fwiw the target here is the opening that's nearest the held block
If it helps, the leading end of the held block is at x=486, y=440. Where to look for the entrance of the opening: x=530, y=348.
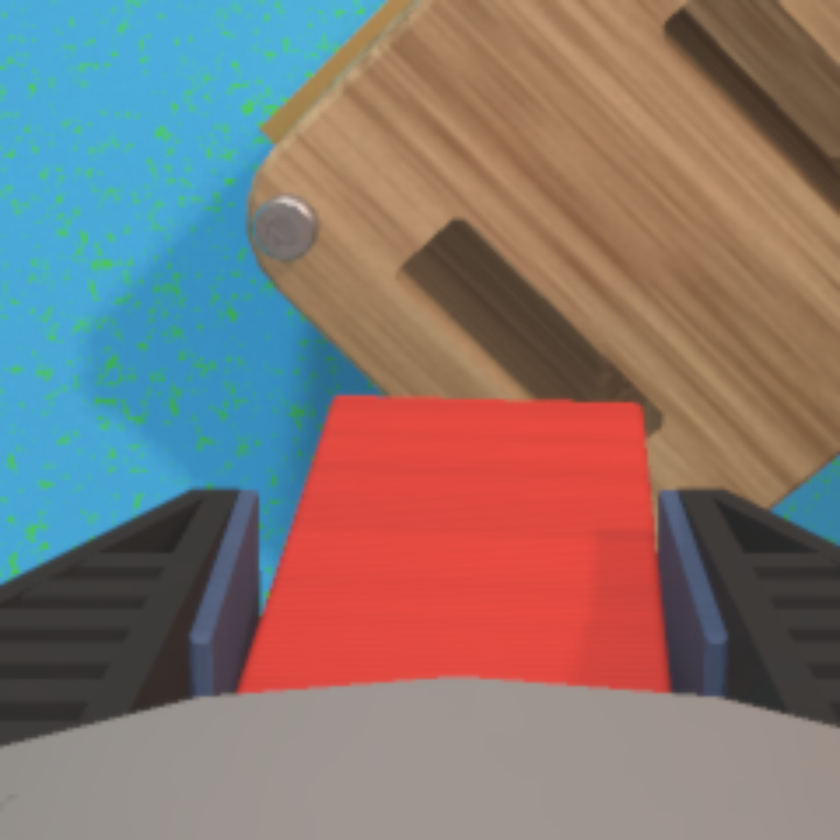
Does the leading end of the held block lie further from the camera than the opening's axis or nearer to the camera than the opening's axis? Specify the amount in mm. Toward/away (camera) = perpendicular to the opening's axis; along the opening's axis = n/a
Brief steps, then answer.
Leading end at x=486, y=440, opening at x=530, y=348
Gap along the axis ≈ 11.6 mm
Pushed straight in, it lands at x=500, y=379
Its miss has a component of 36.8 px further from the camera
Scale that way ≈ 10.67 px/mm
Offset = 36.8 / 10.67 = 3.4 mm
So: 3.4 mm further

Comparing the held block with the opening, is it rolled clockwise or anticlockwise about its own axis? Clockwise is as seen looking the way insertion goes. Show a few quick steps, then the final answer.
Across its leading end, its midline runs from x=333, y=436 to x=641, y=445
Matched to the opening, that would run from x=375, y=337 to x=594, y=541
So it's rolled about 45° anticlockwise
So: Anticlockwise

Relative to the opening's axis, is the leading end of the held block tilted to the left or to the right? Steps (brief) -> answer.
Leading end at x=486, y=440
20 mm back along its center line: x=471, y=582
If it were straight, that would be at x=455, y=576
The difference has a component of 16.5 px to the right
At about 14.96 px/mm, that's 16.5 / 14.96 = 1.1 mm
Its rear end leans asin(1.1 / 20) = 3° that way, so its leading end points to the left
So: Left

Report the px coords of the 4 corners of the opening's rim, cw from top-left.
x=389, y=276, x=460, y=211, x=670, y=420, x=597, y=480

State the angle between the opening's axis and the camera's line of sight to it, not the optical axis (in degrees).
24

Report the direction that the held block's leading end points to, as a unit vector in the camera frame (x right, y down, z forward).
[0.07, -0.27, 0.96]

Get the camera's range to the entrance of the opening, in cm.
13.4 cm

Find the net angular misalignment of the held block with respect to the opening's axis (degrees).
3
